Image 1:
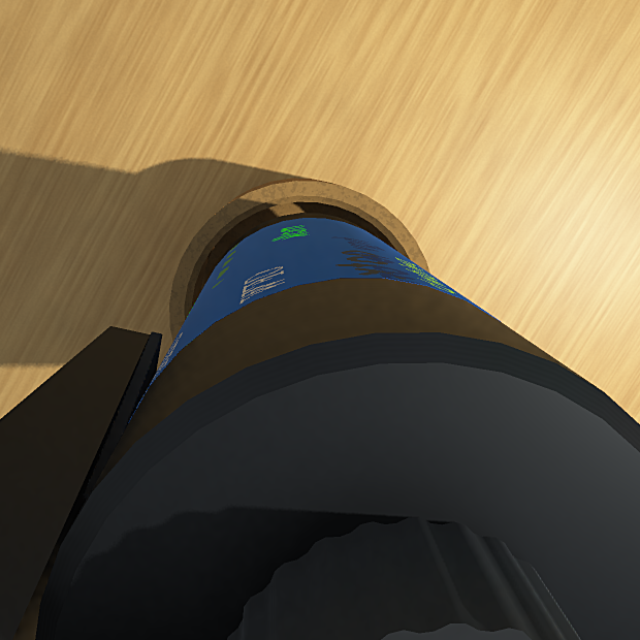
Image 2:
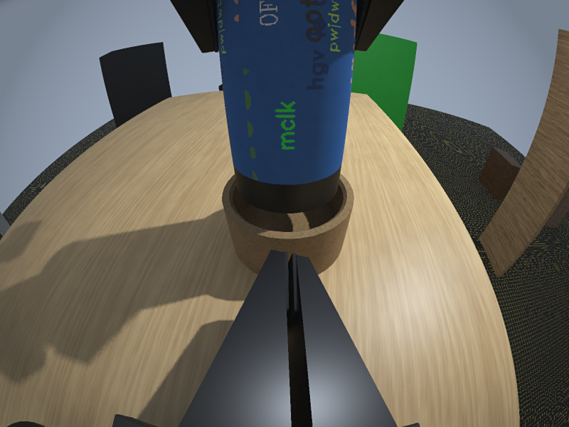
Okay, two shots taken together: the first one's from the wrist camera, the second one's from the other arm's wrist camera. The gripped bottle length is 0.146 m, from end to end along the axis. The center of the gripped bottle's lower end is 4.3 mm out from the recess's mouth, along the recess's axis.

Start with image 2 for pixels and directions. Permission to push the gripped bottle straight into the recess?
Yes. It's lined up and straight, so push it straight in.
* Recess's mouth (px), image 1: [305, 315]
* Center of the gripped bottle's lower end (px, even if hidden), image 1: [307, 314]
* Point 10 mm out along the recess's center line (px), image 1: [307, 323]
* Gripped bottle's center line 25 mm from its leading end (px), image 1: [313, 337]
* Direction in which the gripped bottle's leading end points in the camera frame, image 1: [-0.12, -0.18, 0.98]
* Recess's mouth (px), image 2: [287, 188]
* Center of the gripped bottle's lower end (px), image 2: [287, 181]
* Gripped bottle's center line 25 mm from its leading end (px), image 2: [287, 145]
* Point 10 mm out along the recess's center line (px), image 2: [287, 175]
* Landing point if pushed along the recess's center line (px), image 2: [287, 187]
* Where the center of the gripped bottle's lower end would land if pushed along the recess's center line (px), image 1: [306, 311]
